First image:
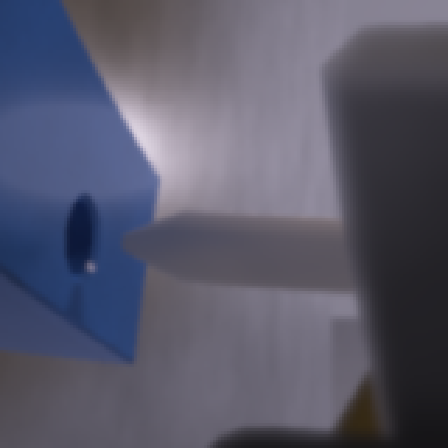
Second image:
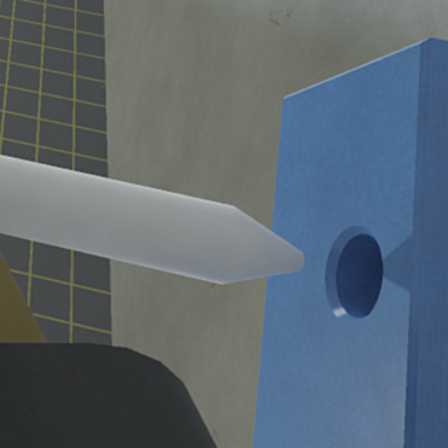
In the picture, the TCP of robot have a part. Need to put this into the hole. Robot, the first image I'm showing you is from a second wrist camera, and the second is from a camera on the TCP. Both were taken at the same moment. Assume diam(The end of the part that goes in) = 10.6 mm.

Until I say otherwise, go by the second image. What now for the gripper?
It's lined up and straight, so slide it straight in.
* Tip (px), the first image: [125, 242]
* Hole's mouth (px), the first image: [83, 238]
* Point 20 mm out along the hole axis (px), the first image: [208, 247]
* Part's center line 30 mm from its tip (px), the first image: [324, 255]
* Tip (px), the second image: [298, 261]
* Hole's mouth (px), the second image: [352, 273]
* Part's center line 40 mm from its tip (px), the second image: [2, 194]
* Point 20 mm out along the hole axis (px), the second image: [198, 239]
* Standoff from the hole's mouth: 6.9 mm
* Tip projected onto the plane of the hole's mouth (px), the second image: [352, 273]
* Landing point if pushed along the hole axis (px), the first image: [83, 239]
